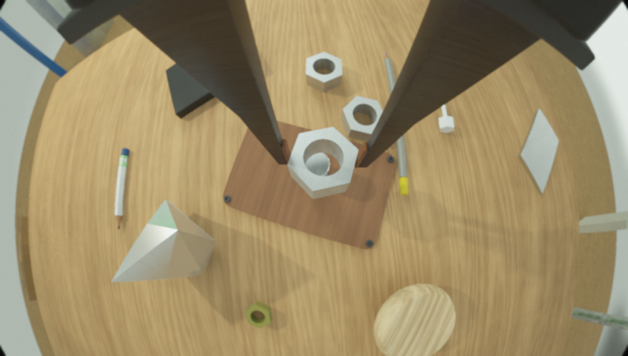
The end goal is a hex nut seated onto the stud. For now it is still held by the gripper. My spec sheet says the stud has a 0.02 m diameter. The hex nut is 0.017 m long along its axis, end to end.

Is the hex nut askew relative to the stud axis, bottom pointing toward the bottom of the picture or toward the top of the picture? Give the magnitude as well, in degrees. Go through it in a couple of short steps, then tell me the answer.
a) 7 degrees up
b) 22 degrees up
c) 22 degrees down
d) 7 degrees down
Bottom at (322, 169)
10 mm back along its center line: (323, 162)
If it were straight, that would be at (323, 164)
The difference has a component of 2.4 px toward the top of the picture
At about 1.83 px/mm, that's 2.4 / 1.83 = 1.3 mm
Its rear end leans asin(1.3 / 10) = 7° that way, so its bottom points toward the bottom of the picture
=> d
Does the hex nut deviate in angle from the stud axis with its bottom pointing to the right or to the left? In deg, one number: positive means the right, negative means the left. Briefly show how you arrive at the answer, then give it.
Bottom at (322, 169)
10 mm back along its center line: (323, 162)
If it were straight, that would be at (323, 164)
The difference has a component of 0.1 px to the right
At about 1.89 px/mm, that's 0.1 / 1.89 = 0.1 mm
Its rear end leans asin(0.1 / 10) = 1° that way, so its bottom points to the left
=> -1
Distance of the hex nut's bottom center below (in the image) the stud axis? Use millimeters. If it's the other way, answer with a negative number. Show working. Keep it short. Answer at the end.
Bottom at (322, 169), stud at (315, 163)
Gap along the axis ≈ 19.0 mm
Pushed straight on, it lands at (321, 175)
Its miss has a component of 12.1 px toward the bottom of the picture
Scale that way ≈ 1.47 px/mm
Offset = 12.1 / 1.47 = 8.2 mm
=> 8.2
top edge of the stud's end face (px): (315, 150)
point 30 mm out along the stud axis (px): (315, 149)
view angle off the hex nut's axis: 21 degrees
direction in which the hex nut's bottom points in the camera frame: [0.00, 0.32, 0.95]
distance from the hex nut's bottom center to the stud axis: 9.1 mm
